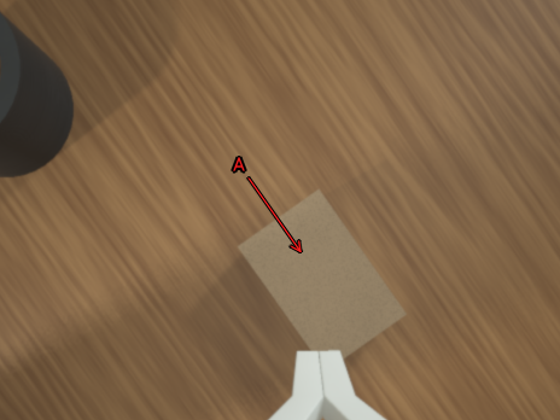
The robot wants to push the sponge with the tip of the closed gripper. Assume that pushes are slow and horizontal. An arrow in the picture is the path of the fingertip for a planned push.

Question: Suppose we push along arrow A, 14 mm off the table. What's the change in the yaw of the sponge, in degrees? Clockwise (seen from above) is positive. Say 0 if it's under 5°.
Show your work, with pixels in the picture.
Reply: The push goes from (248, 178) to (300, 251).
In the picture, it goes mostly down.
The center of mass is at (320, 280).
The push's line passes through the center of mass.
Pushing down, through the center of mass, slides it with almost no turn.
Answer: 0
